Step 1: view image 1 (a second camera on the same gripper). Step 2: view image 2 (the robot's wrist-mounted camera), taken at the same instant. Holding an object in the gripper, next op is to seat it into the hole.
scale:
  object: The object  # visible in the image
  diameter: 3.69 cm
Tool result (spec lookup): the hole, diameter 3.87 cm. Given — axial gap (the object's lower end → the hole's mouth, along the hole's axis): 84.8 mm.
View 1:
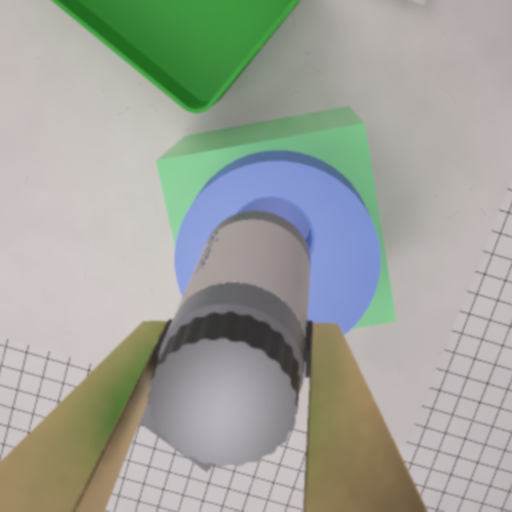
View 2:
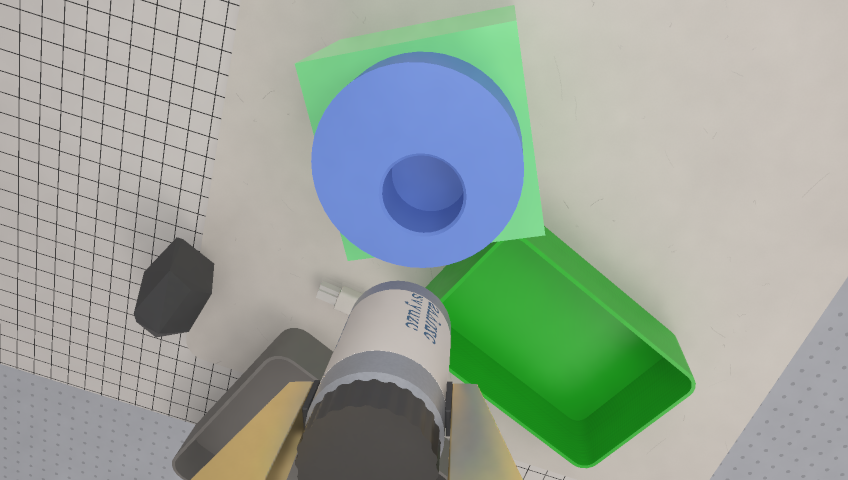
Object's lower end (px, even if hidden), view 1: (257, 258)
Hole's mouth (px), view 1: (271, 239)
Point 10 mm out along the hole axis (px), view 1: (270, 245)
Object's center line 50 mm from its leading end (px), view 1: (238, 335)
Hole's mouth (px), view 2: (422, 196)
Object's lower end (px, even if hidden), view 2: (400, 326)
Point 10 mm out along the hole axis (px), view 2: (419, 203)
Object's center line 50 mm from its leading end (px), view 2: (382, 401)
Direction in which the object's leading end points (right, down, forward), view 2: [0.07, -0.30, 0.95]
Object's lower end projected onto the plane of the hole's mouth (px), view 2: (427, 232)
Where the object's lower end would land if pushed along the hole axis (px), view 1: (267, 200)
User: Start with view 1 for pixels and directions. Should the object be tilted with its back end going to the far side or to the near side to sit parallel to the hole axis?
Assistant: Near side
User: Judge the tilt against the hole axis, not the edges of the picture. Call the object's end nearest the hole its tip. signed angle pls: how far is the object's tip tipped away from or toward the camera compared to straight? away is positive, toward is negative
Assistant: -7°
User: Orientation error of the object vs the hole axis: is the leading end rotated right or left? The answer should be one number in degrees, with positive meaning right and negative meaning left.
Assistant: 2
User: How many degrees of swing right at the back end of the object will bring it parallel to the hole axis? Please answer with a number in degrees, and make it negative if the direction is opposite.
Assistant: 2
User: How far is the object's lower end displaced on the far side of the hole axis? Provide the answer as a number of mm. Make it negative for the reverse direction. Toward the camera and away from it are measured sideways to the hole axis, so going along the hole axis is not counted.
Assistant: -18.2
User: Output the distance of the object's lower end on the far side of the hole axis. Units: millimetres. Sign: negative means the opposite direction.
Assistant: -18.2
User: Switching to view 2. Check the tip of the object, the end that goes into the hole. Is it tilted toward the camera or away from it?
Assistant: Away from it
